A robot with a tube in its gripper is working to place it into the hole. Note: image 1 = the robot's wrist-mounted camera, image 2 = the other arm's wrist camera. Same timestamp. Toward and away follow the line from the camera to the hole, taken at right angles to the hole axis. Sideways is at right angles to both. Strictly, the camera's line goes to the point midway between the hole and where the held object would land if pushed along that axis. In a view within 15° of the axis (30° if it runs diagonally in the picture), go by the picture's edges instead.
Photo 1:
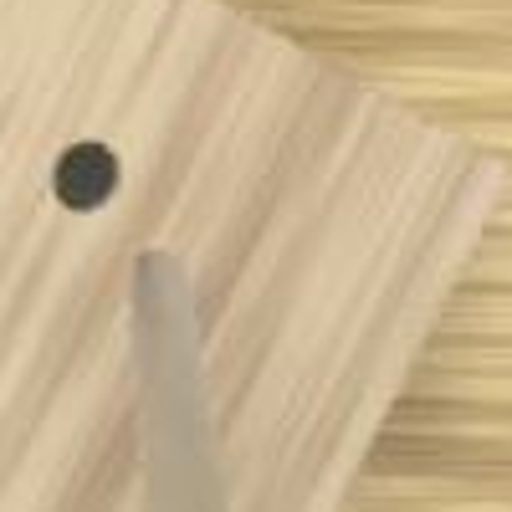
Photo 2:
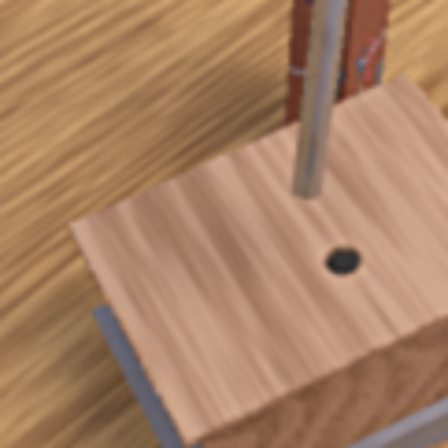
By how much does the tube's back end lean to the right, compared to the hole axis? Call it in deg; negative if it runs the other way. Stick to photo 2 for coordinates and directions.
14

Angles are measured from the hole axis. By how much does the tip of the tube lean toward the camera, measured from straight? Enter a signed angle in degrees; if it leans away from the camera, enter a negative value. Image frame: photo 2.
16°

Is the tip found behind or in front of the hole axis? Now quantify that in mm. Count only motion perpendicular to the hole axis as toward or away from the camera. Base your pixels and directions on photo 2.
behind, 4 mm

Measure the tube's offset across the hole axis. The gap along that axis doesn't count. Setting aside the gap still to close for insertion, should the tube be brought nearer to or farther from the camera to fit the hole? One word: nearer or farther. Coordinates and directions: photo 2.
nearer
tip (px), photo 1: (156, 280)
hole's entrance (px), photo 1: (87, 177)
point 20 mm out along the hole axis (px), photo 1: (167, 221)
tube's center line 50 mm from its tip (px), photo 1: (177, 439)
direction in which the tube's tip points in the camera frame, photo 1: [-0.02, -0.28, 0.96]
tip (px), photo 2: (306, 191)
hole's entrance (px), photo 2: (342, 260)
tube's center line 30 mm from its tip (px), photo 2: (324, 49)
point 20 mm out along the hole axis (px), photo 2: (333, 192)
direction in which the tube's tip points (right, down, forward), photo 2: [-0.08, 0.89, 0.46]
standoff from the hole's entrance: 17 mm
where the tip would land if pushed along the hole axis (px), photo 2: (315, 249)
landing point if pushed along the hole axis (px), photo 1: (89, 238)

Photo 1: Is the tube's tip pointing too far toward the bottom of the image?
No

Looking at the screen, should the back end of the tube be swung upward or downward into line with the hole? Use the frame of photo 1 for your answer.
upward

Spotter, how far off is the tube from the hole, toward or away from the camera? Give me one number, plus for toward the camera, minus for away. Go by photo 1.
-3 mm

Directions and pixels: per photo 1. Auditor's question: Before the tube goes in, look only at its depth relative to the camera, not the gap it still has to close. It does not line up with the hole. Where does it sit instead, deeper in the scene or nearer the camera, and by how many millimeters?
Deeper in the scene, 3 mm
